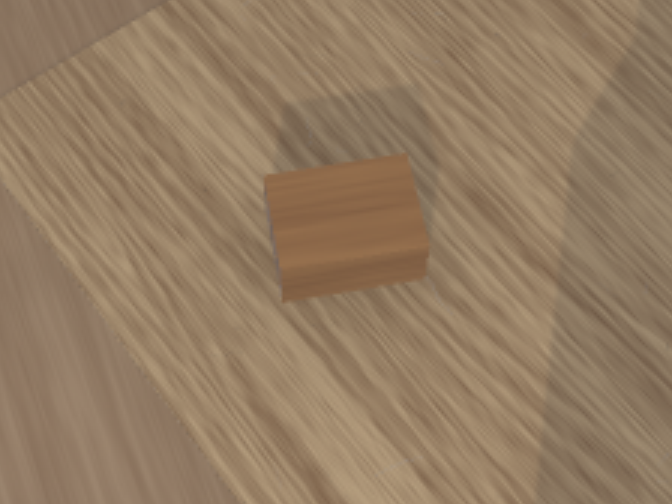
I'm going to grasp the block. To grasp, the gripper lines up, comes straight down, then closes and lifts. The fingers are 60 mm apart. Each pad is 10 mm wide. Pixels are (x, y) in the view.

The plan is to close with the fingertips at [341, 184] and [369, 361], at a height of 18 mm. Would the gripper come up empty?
Yes.
